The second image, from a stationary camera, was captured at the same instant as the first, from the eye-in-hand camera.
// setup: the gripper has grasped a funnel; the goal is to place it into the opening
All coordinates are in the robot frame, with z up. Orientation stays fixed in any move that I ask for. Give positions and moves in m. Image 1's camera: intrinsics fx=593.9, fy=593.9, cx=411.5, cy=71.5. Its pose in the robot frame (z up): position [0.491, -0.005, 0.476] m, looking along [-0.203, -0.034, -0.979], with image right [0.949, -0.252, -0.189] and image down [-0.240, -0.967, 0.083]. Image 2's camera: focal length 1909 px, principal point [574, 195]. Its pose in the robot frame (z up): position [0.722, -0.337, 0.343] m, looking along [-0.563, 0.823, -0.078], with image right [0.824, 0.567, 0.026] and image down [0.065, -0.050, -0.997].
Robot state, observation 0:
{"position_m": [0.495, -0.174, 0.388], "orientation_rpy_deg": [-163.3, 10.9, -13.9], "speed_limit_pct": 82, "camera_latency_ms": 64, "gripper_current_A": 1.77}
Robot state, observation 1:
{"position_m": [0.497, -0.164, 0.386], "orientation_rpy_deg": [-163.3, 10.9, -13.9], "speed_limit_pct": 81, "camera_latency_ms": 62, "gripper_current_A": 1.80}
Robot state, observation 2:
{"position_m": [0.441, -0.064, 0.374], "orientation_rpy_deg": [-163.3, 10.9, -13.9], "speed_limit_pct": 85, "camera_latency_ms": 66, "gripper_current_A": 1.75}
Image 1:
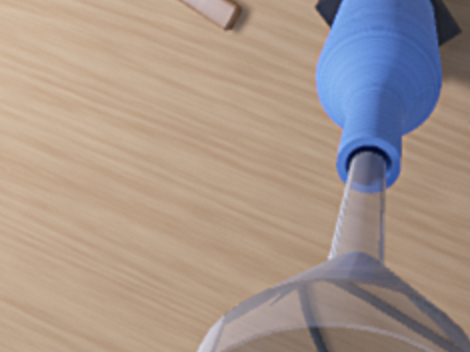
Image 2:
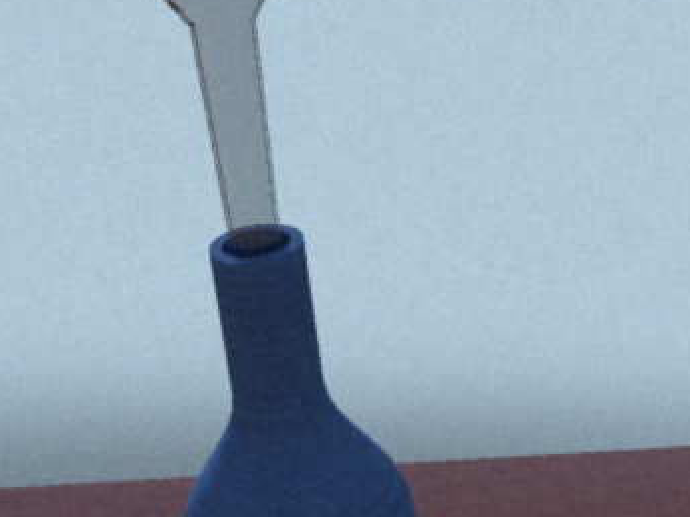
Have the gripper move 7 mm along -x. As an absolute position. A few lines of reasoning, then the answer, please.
Now at [0.441, -0.064, 0.374]
Move by [-0.007, 0.000, 0.000]
x: 0.441 - 0.007 = 0.434
y: -0.064 + 0.000 = -0.064
z: 0.374 + 0.000 = 0.374
=> [0.434, -0.064, 0.374]

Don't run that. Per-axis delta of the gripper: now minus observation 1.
[-0.056, 0.100, -0.012]
